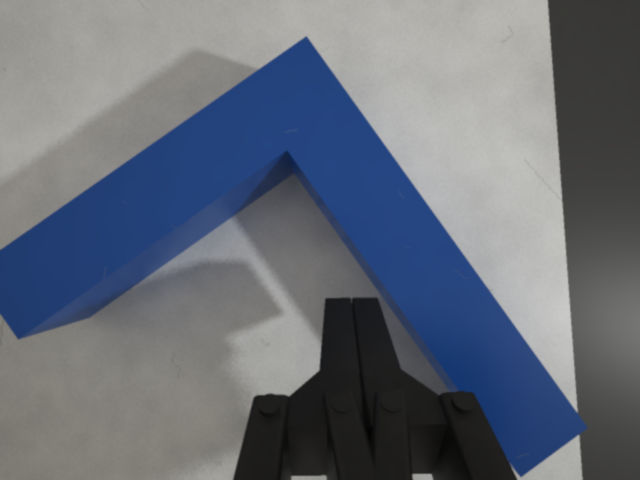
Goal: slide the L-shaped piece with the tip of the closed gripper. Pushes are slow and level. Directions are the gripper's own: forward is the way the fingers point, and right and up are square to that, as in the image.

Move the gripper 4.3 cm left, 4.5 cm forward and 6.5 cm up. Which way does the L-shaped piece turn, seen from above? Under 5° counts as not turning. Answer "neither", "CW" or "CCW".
neither

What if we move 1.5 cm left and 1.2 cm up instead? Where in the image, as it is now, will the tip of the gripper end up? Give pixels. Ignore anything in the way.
(298, 293)

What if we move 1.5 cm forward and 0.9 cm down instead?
(345, 311)

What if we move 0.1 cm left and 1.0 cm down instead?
(345, 346)
